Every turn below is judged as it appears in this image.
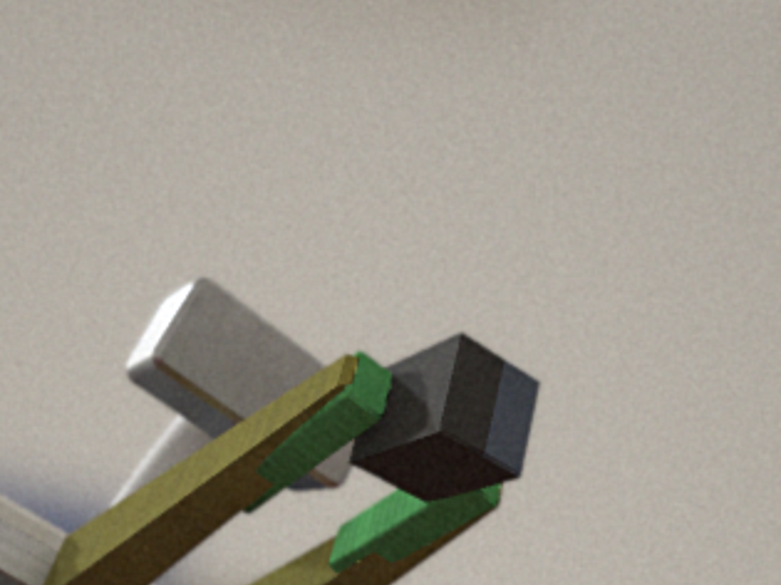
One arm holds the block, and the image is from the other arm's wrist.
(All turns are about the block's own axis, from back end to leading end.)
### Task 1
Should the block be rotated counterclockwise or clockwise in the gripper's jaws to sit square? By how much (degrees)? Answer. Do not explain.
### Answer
clockwise, 9°
